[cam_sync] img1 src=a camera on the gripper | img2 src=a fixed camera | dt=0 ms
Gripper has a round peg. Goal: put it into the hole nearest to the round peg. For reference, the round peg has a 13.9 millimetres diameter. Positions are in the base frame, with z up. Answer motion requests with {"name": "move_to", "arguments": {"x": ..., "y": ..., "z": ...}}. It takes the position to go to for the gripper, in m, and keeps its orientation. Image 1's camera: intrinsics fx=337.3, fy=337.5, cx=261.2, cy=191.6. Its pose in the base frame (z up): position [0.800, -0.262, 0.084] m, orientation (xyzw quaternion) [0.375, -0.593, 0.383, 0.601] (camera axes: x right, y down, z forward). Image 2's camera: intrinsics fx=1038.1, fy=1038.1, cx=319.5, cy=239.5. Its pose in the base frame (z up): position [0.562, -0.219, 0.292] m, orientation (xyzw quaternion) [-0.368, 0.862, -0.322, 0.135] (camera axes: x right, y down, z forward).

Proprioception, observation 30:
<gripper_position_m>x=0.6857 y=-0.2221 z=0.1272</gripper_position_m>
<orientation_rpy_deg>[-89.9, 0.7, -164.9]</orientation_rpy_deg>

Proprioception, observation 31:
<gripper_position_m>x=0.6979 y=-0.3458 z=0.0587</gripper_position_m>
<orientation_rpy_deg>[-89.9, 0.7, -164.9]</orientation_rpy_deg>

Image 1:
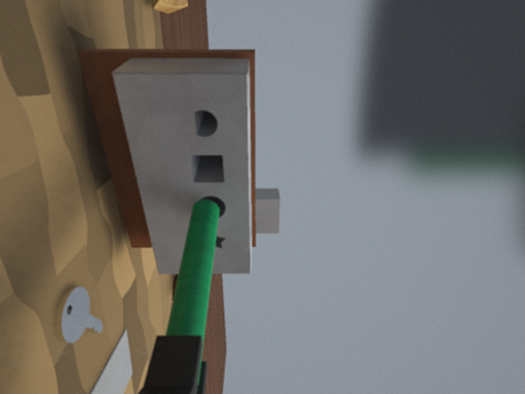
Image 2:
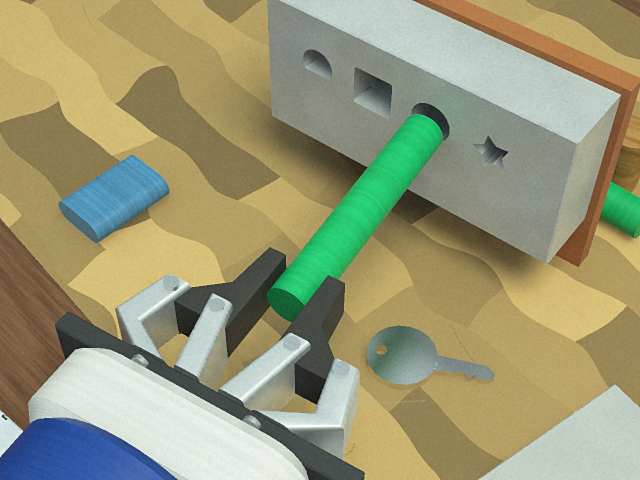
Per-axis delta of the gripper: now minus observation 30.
x=0.0122 y=-0.1237 z=-0.0685

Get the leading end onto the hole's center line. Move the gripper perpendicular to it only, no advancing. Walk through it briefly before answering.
Now at x=0.6979 y=-0.3458 z=0.0587
Move by x=-0.0006 y=-0.0001 z=0.0024
x: 0.6979 - 0.0006 = 0.6973
y: -0.3458 - 0.0001 = -0.3459
z: 0.0587 + 0.0024 = 0.0611
Answer: {"name": "move_to", "arguments": {"x": 0.6973, "y": -0.3459, "z": 0.0611}}
